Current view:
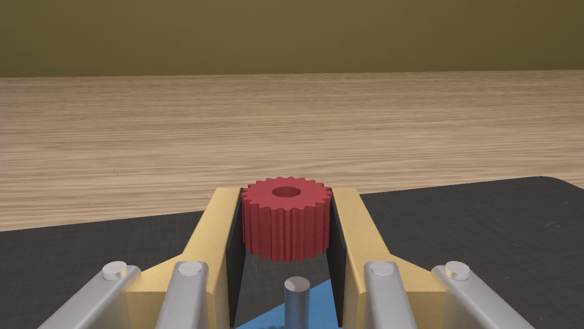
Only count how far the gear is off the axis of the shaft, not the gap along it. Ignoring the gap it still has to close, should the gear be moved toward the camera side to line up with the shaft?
No
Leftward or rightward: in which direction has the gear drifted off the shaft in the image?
Leftward
